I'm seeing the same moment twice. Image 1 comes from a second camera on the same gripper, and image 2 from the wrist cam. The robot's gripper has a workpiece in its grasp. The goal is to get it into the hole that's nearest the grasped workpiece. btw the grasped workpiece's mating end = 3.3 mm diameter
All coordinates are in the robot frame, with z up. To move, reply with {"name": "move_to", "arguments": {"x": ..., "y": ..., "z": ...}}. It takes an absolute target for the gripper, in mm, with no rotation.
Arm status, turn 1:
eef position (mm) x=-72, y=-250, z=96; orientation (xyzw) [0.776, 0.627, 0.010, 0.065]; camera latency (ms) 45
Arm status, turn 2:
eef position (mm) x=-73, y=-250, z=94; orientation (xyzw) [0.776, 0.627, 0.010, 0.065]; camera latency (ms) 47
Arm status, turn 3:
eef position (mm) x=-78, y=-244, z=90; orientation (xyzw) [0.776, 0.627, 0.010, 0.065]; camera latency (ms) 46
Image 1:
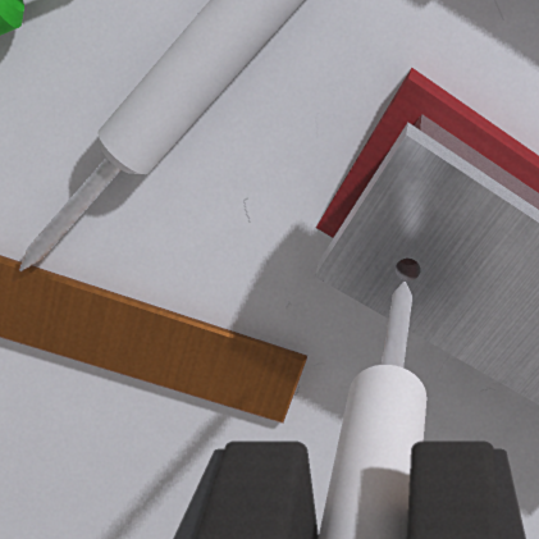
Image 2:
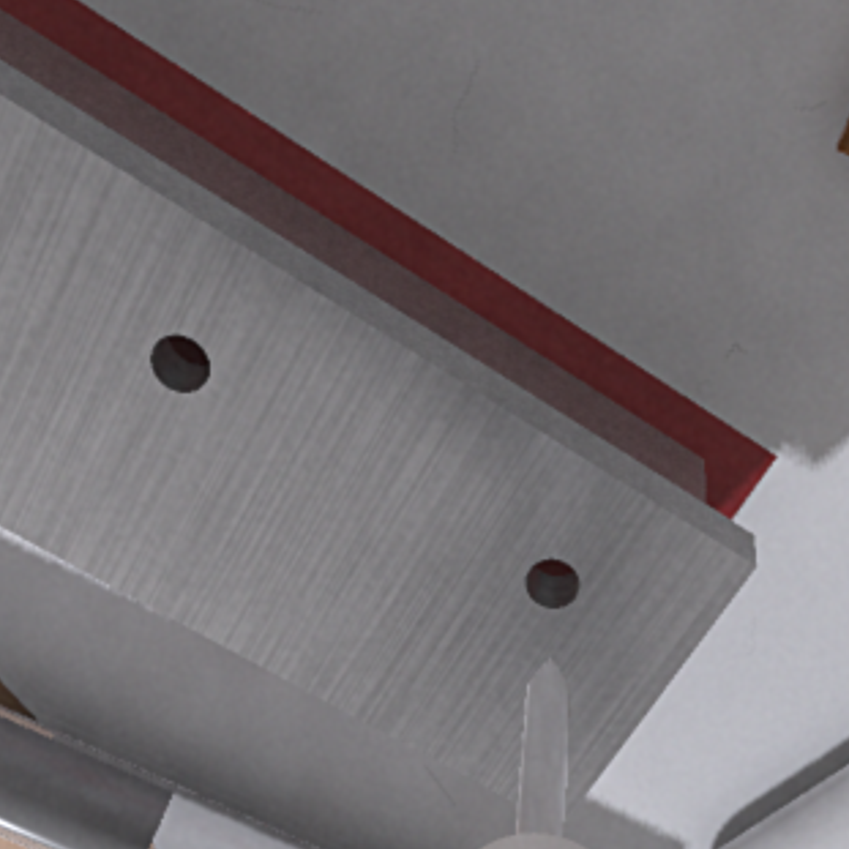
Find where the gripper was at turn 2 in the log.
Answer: x=-73, y=-250, z=94
